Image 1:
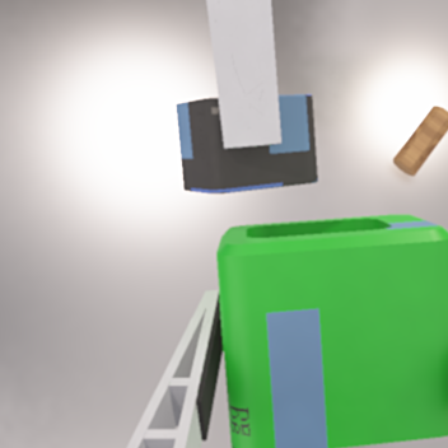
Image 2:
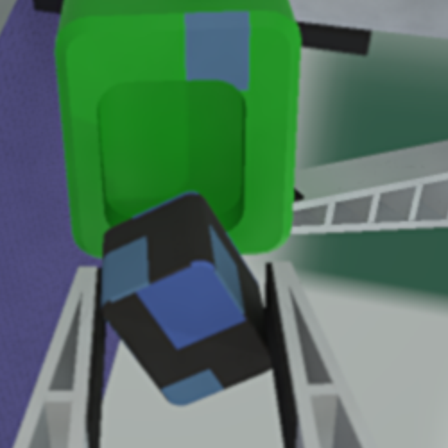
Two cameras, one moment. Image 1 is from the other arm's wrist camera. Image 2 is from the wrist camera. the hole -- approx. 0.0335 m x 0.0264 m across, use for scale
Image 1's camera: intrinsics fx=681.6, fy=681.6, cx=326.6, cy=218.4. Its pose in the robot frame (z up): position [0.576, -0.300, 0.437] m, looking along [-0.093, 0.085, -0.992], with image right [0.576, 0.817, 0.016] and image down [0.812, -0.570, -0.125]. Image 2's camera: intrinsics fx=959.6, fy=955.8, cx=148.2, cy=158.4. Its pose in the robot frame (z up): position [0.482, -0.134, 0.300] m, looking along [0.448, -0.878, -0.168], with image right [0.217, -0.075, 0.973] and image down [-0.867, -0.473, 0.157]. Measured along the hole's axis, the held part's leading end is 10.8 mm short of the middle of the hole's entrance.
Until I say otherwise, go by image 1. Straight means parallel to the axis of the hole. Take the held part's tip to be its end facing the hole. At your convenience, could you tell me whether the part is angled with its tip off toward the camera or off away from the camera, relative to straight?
Away
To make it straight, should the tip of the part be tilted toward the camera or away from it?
The tip should be tilted 2° toward the camera.
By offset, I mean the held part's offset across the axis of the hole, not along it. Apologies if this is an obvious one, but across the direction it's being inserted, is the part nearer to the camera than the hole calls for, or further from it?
nearer
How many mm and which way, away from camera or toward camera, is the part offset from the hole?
1.9 mm toward the camera.
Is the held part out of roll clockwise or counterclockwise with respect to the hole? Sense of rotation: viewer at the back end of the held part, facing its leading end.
counterclockwise
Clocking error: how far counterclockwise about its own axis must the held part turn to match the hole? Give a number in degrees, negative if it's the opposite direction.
-27
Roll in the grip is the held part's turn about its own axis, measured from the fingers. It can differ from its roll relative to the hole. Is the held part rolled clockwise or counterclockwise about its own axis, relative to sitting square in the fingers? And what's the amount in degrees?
27 degrees counterclockwise
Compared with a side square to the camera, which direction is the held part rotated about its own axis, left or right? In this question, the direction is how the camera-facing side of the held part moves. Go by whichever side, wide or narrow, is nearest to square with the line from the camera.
right
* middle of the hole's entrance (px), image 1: (316, 227)
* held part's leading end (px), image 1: (250, 186)
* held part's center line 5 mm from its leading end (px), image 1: (249, 165)
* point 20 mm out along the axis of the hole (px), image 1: (311, 143)
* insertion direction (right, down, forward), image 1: [0.06, 0.99, 0.10]
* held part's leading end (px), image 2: (182, 262)
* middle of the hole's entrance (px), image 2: (172, 162)
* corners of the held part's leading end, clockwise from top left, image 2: (96, 232), (197, 185), (264, 291), (168, 332)
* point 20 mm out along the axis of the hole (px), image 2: (175, 225)
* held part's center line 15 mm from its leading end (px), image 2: (187, 317)
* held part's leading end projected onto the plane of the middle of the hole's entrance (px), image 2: (180, 228)
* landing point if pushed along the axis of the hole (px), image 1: (254, 232)
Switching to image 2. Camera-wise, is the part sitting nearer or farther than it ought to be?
farther
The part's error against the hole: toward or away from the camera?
Away
